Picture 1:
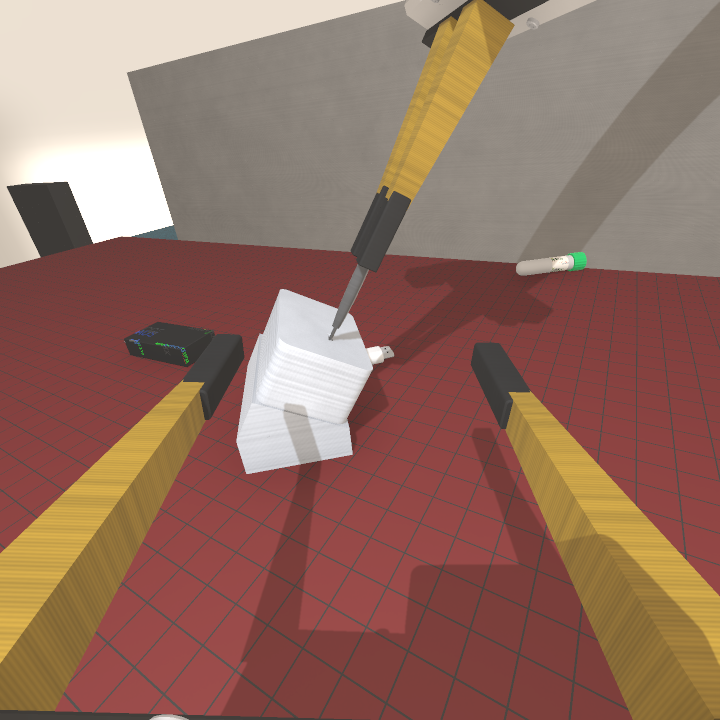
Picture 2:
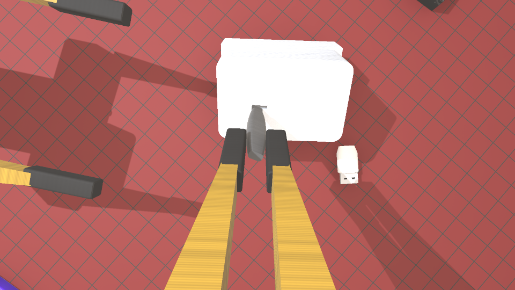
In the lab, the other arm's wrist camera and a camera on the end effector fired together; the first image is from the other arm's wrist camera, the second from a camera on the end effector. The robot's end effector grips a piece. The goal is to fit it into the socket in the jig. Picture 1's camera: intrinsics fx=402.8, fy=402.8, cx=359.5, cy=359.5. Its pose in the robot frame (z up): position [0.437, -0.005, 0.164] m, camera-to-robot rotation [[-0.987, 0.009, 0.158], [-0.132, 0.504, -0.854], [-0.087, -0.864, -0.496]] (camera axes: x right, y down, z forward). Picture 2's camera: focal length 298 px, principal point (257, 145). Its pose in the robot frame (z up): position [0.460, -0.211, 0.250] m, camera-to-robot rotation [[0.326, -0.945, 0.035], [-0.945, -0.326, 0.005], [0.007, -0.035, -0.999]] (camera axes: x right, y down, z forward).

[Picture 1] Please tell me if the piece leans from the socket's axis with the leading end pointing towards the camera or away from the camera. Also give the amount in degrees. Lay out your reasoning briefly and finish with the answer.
Leading end at (330, 338)
30 mm back along its center line: (352, 290)
If it were straight, that would be at (352, 290)
The difference has a component of 0.0 px away from the camera
At about 0.46 px/mm, that's 0.0 / 0.46 = 0.0 mm
Its rear end leans asin(0.0 / 30) = 0° that way
=> 0°

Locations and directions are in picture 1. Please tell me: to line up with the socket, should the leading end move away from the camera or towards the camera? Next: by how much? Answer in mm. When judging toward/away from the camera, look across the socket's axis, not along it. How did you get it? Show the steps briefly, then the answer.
Picture 1: leading end at (330, 338), socket at (330, 337)
Picture 2: leading end at (257, 107), socket at (260, 107)
Let g be the gap along the axis, d the offset away from picture 1's camera, and s the offset to the right in picture 1
s ≈ 0.5 mm
In picture 1 it looks -0.7 mm out along the axis: 0.93 g + 0.36 d = -0.7
In picture 2 it looks -2.4 mm across the axis (right is positive): 0.95 d - 0.31 s = -2.4
Solving: g = 0.2 mm, d = -2.4 mm
=> 2.4 mm away

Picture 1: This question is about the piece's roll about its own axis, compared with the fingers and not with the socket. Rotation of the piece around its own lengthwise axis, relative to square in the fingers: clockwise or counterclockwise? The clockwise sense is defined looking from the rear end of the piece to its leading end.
Clockwise

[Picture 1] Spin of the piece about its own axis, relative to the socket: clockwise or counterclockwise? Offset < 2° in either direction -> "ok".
Clockwise
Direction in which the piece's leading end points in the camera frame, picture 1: [-0.42, 0.83, 0.38]
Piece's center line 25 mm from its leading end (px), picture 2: (256, 123)
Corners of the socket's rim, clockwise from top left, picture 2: (254, 105), (267, 106), (267, 109), (254, 108)
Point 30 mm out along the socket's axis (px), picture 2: (260, 127)
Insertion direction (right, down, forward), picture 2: [0.01, -0.47, 0.88]
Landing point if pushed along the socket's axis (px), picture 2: (257, 107)
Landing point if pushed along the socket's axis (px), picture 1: (330, 338)
